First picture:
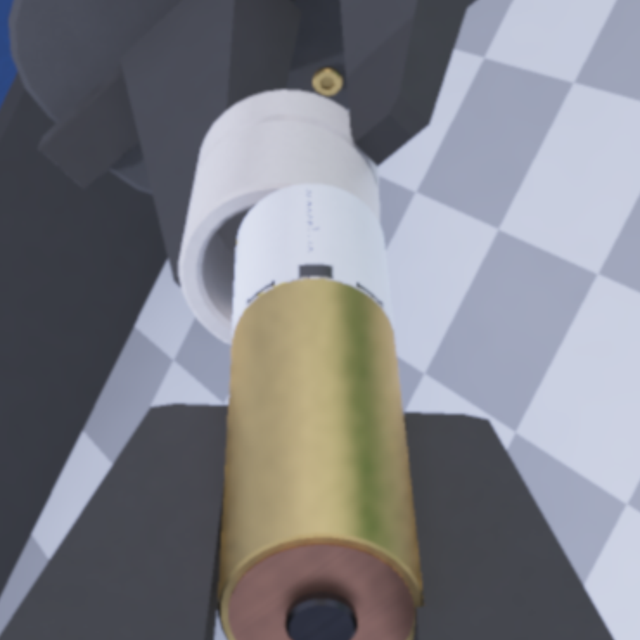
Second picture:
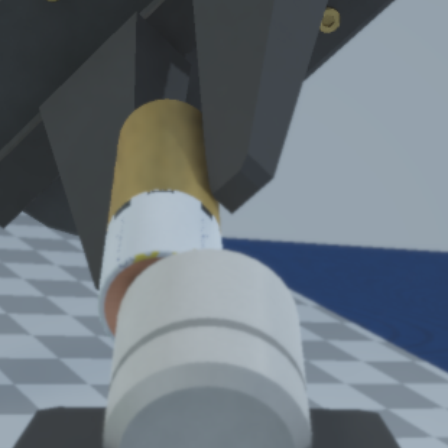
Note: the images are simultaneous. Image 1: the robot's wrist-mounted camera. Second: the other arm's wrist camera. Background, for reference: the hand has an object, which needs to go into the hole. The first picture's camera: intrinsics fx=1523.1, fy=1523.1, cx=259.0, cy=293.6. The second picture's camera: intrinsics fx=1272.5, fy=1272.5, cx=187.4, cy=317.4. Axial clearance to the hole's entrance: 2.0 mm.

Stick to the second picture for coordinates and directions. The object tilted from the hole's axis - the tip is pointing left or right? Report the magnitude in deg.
1 degree right

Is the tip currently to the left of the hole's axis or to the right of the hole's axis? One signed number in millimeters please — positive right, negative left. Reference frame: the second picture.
-5.3

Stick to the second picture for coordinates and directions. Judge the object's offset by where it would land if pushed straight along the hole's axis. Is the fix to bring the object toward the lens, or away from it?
Away from the lens, 0.9 mm.

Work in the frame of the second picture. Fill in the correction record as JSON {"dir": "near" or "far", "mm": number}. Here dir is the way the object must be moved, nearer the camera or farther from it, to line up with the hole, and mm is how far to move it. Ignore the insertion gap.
{"dir": "far", "mm": 0.9}

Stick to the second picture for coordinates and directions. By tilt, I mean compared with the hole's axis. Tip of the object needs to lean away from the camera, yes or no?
Yes

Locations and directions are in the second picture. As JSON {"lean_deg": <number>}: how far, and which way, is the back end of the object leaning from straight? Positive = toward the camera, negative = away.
{"lean_deg": -2}

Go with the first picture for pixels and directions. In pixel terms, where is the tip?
(310, 246)

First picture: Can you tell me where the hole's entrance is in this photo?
(279, 275)

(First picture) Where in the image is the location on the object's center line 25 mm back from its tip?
(314, 400)

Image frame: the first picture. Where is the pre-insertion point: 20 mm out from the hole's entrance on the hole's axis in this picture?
(270, 390)

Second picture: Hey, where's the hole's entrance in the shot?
(208, 326)

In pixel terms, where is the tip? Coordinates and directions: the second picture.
(161, 309)

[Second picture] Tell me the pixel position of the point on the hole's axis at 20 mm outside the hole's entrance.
(208, 242)

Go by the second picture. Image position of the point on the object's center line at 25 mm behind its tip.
(164, 216)

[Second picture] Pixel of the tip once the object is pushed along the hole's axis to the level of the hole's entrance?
(160, 318)

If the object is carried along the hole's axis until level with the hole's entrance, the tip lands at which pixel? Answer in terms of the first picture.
(310, 237)
